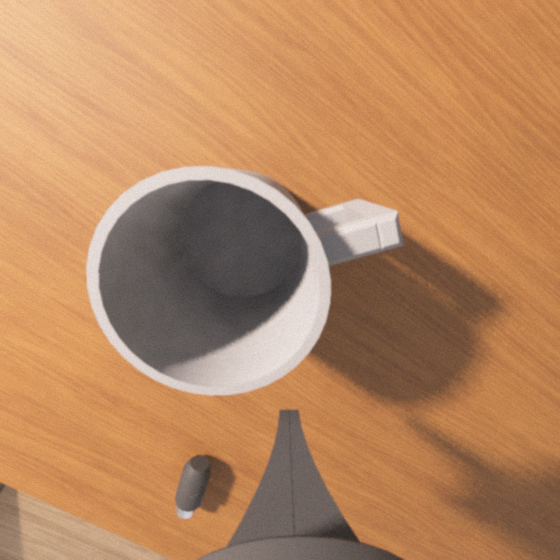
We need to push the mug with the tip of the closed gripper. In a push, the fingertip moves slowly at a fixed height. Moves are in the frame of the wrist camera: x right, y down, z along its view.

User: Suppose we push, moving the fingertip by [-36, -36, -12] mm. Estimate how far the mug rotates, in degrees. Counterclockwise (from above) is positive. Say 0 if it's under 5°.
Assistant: -19

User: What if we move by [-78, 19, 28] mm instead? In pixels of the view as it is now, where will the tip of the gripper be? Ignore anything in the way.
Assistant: [139, 426]

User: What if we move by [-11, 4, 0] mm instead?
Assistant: [263, 422]

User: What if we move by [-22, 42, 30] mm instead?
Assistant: [245, 468]
